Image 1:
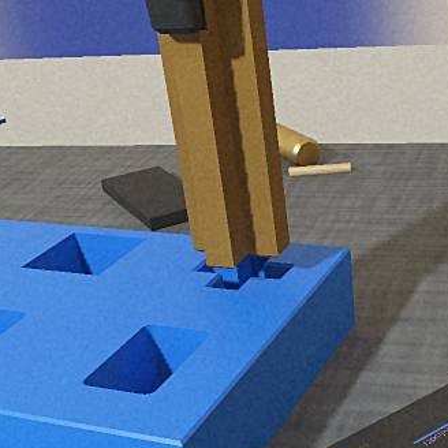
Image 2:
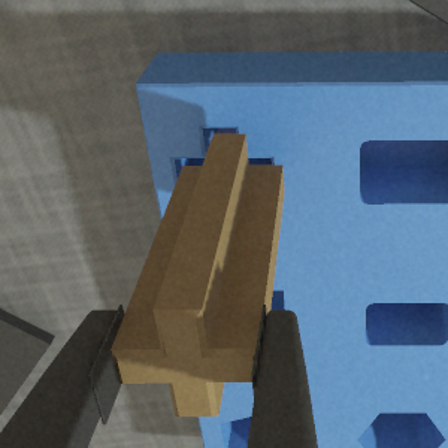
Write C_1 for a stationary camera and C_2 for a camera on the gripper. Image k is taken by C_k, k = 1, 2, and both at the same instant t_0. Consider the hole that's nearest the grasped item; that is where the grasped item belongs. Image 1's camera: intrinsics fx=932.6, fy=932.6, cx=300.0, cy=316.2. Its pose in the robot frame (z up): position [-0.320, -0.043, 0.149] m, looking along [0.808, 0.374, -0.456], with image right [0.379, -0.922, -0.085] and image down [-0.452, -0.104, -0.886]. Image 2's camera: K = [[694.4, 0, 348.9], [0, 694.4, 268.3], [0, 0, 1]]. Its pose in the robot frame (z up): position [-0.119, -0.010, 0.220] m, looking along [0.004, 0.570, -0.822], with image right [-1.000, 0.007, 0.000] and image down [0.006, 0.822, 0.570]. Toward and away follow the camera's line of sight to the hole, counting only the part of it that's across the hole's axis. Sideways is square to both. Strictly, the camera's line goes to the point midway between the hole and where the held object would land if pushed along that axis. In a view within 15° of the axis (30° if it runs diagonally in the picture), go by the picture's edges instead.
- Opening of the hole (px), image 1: (242, 267)
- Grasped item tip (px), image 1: (242, 250)
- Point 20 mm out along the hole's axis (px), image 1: (235, 208)
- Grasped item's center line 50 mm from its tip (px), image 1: (219, 89)
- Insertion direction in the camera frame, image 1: [0.09, 0.89, 0.46]
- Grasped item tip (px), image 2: (234, 177)
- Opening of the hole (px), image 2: (223, 174)
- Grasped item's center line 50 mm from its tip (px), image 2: (210, 277)
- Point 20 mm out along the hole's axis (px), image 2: (213, 206)
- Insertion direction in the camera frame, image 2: [0.00, -0.57, 0.82]
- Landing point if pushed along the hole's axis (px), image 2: (238, 164)
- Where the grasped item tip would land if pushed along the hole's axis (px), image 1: (245, 274)
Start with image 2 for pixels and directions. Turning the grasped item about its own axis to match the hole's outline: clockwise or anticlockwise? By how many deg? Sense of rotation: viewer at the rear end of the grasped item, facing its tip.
0 degrees
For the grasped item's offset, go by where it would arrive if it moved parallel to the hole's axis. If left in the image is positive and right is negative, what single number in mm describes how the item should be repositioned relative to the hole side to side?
+3.4 mm
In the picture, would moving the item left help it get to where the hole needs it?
Yes
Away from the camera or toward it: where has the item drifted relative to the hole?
Toward it
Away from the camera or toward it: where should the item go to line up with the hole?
Away from it
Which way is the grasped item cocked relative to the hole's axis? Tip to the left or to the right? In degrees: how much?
Left, 1 degree
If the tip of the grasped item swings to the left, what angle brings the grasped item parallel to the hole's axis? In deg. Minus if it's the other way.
-1
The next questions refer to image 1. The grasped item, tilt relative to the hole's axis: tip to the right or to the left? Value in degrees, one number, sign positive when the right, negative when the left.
1
